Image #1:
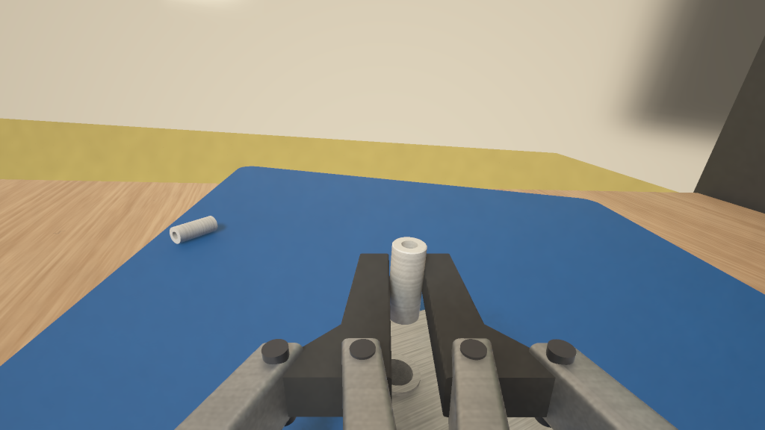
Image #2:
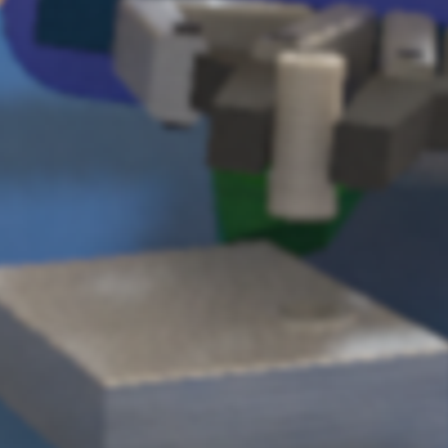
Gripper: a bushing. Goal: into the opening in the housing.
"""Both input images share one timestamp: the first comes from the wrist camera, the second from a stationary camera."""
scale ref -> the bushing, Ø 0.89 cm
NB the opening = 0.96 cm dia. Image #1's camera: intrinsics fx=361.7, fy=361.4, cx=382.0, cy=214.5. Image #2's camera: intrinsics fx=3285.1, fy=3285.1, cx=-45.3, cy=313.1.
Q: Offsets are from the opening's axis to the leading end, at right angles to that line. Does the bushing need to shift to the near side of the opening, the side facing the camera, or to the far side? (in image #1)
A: near
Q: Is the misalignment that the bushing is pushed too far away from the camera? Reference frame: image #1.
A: Yes
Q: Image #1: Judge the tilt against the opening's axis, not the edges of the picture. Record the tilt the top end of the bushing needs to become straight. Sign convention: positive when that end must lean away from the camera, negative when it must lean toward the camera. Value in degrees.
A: 2.5°
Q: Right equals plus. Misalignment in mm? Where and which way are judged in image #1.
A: -0.8 mm
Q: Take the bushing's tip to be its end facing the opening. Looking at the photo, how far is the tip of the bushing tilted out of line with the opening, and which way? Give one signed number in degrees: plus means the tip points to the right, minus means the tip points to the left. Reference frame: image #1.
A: 3.4°
